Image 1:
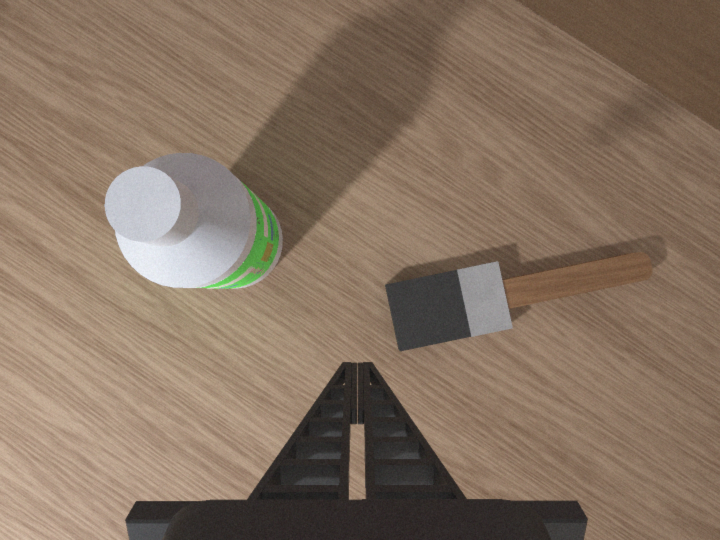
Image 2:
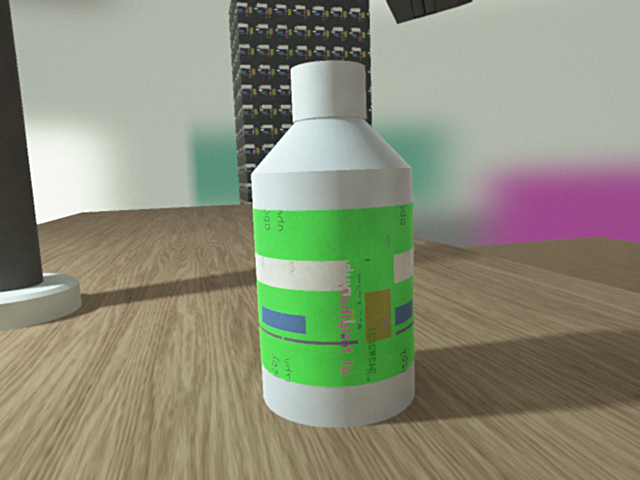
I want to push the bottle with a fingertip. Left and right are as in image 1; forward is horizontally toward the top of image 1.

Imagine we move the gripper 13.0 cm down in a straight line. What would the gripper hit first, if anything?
The table
